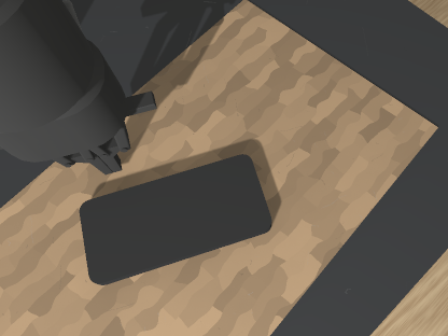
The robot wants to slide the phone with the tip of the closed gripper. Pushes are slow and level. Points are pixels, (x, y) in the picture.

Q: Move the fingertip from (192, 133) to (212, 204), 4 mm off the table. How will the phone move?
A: It slides, and turns clockwise by about 25° (seen from above).
